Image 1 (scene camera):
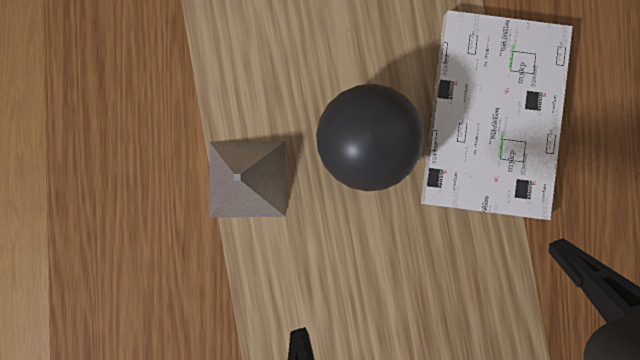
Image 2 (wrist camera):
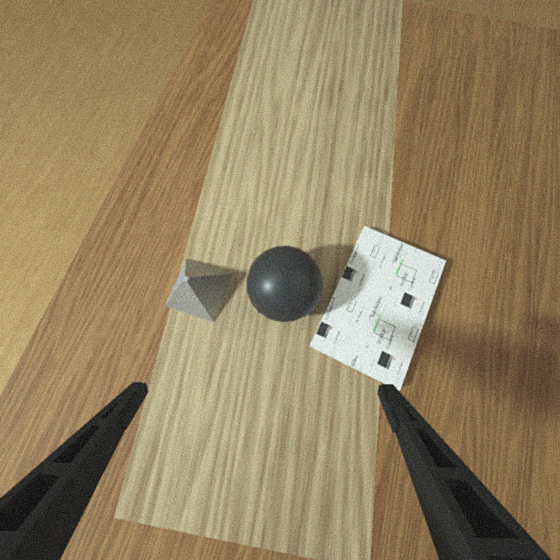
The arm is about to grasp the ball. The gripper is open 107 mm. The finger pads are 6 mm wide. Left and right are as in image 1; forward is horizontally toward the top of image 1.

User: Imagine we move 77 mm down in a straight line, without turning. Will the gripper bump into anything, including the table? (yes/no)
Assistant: no
